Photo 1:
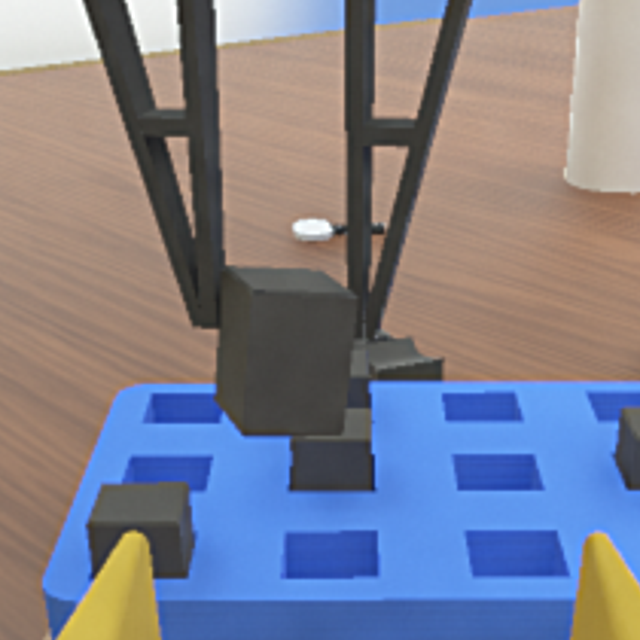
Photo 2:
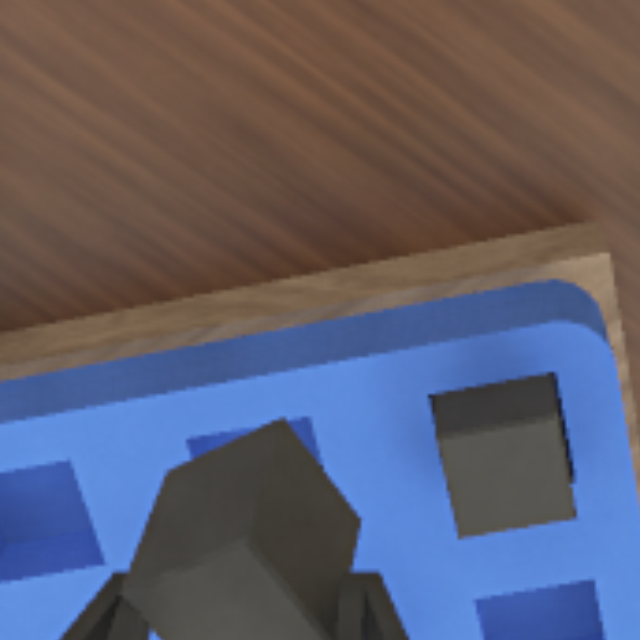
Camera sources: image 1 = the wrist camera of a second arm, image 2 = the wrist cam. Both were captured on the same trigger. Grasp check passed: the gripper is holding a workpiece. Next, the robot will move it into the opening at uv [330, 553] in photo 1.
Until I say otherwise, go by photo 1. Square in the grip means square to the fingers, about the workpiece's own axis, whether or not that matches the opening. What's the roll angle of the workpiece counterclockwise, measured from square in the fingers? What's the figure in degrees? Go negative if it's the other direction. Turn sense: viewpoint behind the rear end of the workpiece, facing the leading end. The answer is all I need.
31
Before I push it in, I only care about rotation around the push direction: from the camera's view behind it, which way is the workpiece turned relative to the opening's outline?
Counterclockwise
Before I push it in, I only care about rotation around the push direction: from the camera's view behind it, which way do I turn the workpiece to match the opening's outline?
Clockwise
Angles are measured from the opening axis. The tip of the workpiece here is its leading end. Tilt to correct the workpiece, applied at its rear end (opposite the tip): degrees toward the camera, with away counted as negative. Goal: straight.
5°
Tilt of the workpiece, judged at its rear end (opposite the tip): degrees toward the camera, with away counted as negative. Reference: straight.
-5°
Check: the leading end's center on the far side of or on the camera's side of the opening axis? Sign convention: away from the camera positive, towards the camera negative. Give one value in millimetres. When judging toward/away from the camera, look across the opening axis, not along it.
-17
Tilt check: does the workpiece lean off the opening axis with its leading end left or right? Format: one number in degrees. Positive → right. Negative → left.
-7
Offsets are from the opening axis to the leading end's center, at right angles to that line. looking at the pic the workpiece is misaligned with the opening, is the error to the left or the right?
to the left
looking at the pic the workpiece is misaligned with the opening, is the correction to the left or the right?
to the right
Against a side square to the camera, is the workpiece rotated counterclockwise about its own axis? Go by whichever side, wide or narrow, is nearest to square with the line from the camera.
Yes
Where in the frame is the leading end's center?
(277, 420)
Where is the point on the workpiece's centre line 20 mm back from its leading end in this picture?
(288, 293)
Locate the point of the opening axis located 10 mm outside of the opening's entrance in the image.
(329, 505)
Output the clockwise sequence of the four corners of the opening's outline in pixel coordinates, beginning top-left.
(284, 531), (377, 530), (379, 578), (280, 578)
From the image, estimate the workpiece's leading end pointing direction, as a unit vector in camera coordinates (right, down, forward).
[-0.12, 0.88, 0.46]
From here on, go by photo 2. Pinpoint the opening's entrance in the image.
(262, 481)
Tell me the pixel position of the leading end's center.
(265, 492)
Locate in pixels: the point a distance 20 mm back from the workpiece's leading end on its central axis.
(231, 609)
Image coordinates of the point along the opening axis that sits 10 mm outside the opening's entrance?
(256, 519)
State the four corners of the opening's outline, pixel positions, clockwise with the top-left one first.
(185, 438), (309, 416), (338, 523), (217, 545)
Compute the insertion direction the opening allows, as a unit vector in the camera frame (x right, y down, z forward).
[0.00, -0.42, 0.91]
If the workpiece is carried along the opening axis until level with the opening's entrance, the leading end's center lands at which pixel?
(287, 362)
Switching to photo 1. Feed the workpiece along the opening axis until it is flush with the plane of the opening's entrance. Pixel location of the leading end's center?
(284, 604)
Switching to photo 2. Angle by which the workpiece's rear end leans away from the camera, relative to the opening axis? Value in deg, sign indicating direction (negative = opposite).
8
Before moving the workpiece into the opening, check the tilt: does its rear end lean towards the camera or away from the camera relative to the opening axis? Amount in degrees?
Away, 8°
